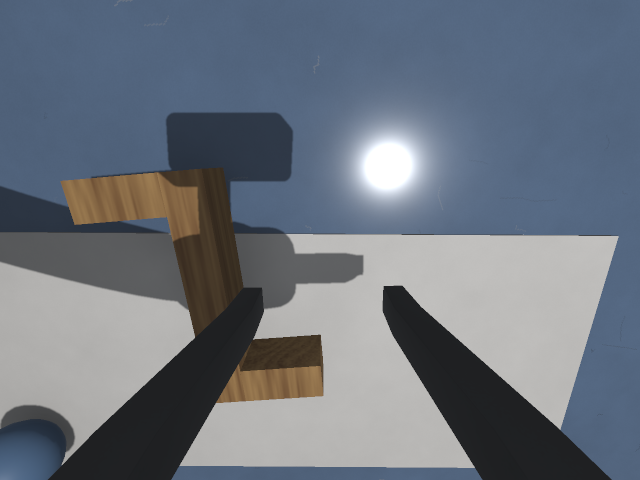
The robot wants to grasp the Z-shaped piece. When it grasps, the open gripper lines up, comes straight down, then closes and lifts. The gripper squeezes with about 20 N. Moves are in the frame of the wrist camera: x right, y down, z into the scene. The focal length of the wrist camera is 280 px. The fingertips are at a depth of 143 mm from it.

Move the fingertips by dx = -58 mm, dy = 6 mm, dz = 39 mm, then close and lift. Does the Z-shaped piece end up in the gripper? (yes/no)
yes

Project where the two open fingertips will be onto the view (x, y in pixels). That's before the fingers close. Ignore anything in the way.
[186, 295] and [280, 294]

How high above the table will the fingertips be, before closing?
15 mm
